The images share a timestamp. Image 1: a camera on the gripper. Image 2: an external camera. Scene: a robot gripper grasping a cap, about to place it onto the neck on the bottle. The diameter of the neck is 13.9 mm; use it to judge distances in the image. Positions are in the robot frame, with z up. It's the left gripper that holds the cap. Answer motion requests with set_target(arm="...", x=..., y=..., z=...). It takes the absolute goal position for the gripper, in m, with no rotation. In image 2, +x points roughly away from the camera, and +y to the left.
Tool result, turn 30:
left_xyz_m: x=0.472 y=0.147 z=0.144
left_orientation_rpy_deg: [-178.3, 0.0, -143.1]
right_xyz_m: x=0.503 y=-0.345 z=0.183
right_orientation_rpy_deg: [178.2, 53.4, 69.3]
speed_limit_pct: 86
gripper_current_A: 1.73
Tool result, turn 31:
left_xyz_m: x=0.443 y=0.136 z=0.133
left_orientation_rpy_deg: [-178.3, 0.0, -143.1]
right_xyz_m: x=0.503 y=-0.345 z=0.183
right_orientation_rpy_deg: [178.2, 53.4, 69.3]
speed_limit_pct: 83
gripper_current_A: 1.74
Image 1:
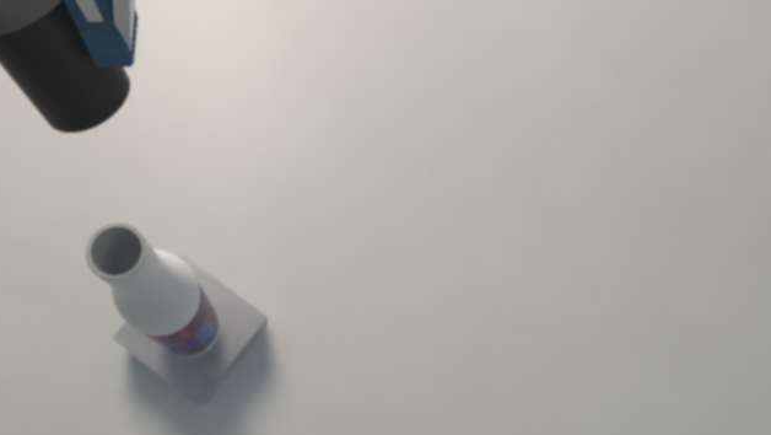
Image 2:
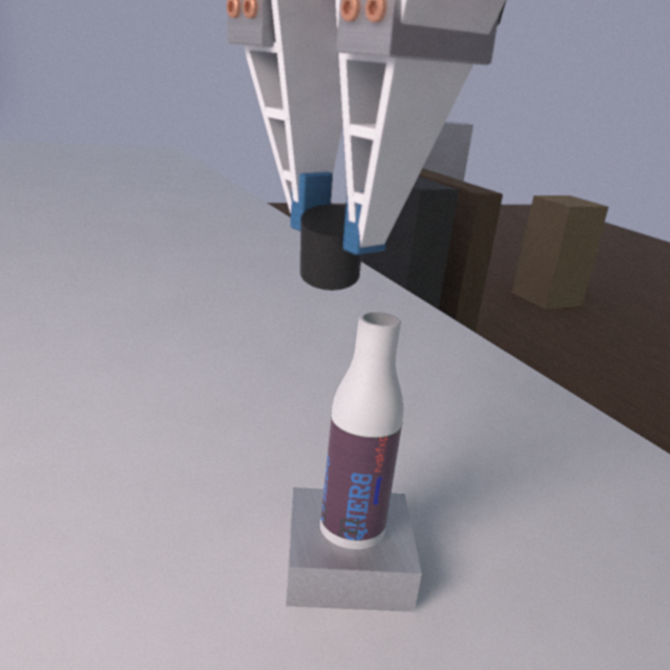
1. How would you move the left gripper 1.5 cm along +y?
set_target(arm="left", x=0.443, y=0.151, z=0.133)
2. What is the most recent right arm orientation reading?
[178.2, 53.4, 69.3]
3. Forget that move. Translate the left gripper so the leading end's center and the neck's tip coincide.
set_target(arm="left", x=0.457, y=0.118, z=0.115)
